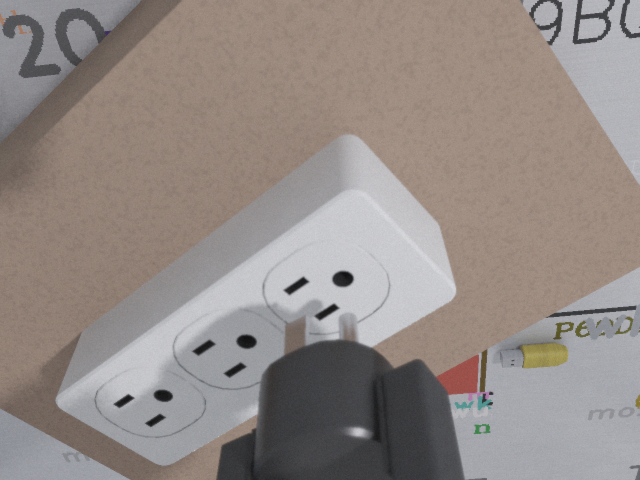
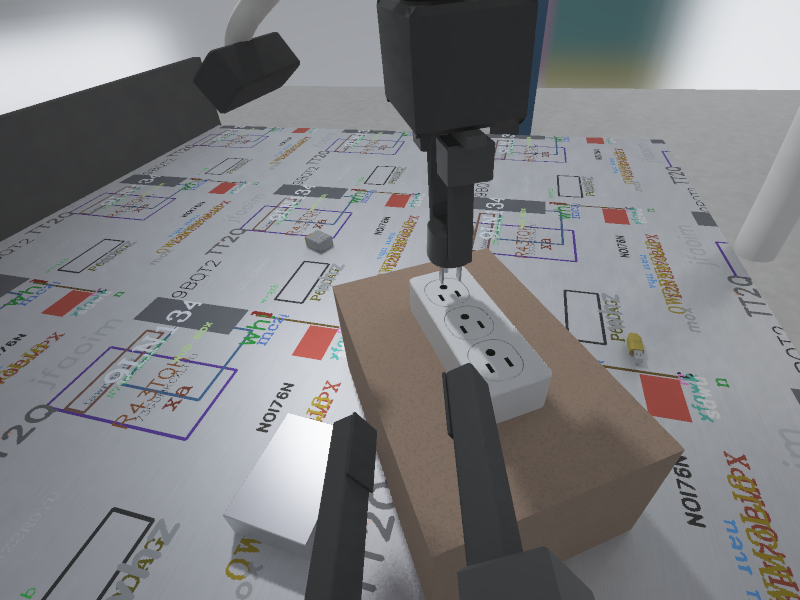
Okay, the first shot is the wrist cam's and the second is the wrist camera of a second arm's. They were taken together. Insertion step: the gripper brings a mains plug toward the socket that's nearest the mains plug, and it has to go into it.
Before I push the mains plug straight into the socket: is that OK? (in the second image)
Not yet. Roll the mains plug 6.7° counterclockwise, as seen from its tail end. Then push it straight in.
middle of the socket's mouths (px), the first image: (326,290)
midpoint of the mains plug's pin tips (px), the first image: (328,327)
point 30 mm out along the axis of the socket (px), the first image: (328,374)
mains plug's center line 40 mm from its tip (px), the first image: (332,468)
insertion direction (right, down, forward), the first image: [-0.02, -0.61, 0.79]
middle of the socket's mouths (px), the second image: (446,291)
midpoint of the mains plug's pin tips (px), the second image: (447,276)
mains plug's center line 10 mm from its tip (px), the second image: (448,265)
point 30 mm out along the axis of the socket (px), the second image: (447,257)
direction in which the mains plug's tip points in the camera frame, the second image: [0.02, 0.77, 0.63]
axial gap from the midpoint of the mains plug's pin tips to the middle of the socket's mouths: 14 mm
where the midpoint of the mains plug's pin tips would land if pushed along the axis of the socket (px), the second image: (447,291)
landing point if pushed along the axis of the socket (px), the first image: (327,290)
